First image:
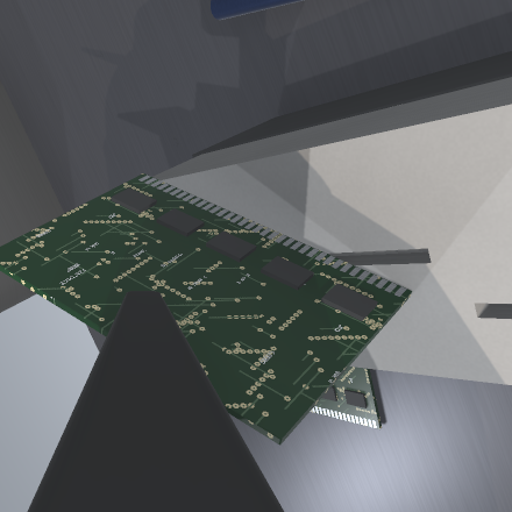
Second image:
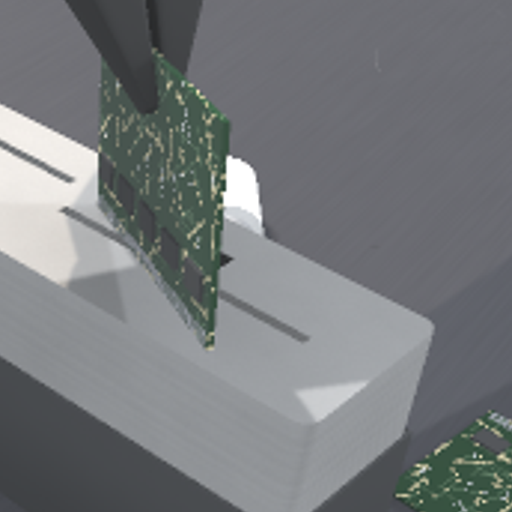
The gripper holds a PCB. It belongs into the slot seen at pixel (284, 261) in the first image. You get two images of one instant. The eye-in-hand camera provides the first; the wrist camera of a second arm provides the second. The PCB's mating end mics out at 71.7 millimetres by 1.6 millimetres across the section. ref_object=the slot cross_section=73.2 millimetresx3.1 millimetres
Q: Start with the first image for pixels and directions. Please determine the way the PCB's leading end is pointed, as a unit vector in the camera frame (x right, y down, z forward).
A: [0.65, -0.45, 0.61]
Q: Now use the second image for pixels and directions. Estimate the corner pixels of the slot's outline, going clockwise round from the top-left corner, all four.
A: (58,210), (66,206), (311,337), (303,343)
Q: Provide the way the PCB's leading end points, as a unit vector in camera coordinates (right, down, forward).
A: [0.04, 0.85, 0.53]
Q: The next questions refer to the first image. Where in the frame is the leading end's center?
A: (262,227)
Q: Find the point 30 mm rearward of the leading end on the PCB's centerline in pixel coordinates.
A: (183,284)
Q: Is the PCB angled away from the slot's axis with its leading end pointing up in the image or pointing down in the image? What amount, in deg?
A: Up, 4°
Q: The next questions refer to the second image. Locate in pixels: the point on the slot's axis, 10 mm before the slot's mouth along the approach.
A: (183,235)
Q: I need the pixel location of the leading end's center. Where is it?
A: (150,271)
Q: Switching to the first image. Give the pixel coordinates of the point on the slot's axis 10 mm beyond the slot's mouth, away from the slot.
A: (257,279)
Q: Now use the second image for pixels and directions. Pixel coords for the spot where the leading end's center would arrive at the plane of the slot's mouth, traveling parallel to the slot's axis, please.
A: (148,286)
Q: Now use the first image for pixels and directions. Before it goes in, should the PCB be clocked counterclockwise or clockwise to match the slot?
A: counterclockwise
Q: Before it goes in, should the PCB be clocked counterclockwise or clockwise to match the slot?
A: counterclockwise
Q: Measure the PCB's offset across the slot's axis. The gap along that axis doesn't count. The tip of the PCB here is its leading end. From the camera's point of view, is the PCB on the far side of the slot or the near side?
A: The near side
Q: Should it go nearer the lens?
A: No
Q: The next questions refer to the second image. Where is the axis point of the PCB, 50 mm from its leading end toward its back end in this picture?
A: (159,66)
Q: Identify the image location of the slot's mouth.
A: (177,270)
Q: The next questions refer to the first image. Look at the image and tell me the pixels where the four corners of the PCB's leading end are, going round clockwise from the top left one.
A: (148,174), (405,287), (403,293), (148,180)
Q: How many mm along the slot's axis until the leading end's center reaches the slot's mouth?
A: 4.2 mm
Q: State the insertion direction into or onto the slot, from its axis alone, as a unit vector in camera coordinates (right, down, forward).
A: [0.73, -0.43, 0.53]
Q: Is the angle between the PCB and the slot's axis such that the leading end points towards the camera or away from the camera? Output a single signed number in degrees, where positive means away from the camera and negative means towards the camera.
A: 6
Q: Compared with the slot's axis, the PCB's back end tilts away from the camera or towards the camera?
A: Towards
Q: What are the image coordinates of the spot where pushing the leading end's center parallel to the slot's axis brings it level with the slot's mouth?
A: (273,221)
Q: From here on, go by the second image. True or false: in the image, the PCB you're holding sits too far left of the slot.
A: True
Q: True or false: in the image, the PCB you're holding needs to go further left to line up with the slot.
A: False
